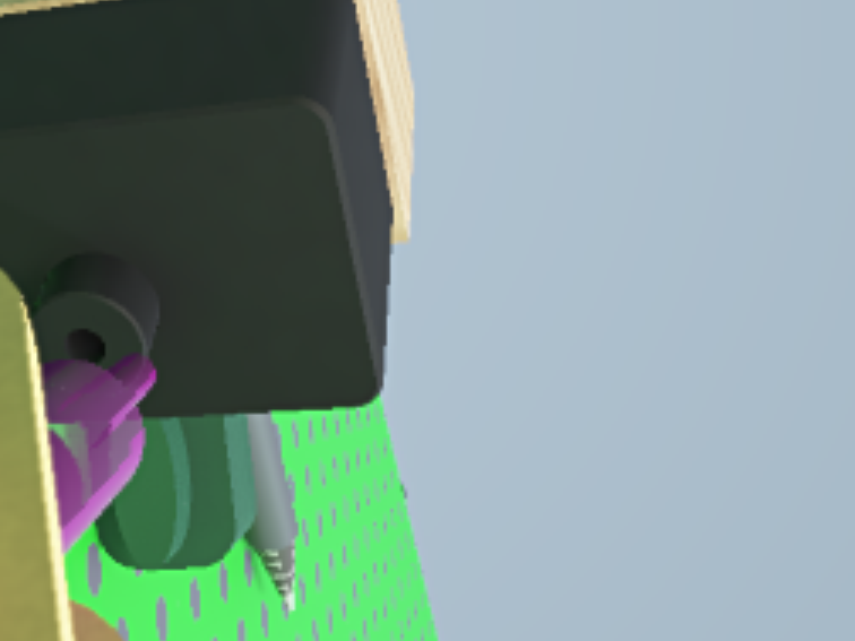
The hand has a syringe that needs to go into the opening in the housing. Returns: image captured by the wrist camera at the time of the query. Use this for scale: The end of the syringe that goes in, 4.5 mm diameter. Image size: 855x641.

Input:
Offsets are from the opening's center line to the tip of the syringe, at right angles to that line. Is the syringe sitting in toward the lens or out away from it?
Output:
in

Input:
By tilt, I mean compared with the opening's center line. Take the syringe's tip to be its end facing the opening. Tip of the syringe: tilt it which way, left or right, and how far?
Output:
10° to the left

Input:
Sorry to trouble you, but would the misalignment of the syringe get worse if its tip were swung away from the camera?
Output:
Yes

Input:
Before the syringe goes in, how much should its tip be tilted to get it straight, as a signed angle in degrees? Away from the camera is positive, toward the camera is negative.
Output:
-19°

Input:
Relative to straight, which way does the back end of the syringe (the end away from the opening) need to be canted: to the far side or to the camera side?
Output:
Far side

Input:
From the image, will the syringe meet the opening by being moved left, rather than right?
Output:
Yes
